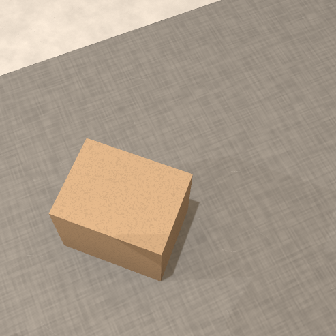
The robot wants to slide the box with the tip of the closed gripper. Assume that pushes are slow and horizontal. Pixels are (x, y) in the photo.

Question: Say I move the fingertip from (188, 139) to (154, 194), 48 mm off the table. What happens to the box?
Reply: It slides, and turns clockwise by about 15° (seen from above).
